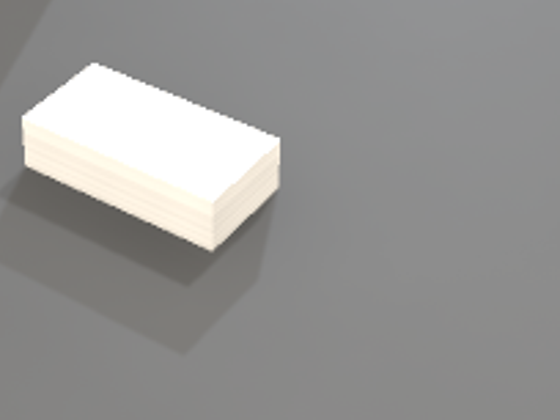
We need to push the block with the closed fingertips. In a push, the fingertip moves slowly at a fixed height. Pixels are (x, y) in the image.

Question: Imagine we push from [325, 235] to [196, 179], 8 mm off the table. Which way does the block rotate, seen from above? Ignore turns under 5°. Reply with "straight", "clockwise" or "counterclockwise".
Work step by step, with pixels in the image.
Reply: In the image, it goes mostly left.
The center of mass is at [149, 152]. Projected to the push's height, it's at [150, 159].
The push's line passes through the center of mass.
Pushing left, through the center of mass, slides it with almost no turn.
Answer: straight
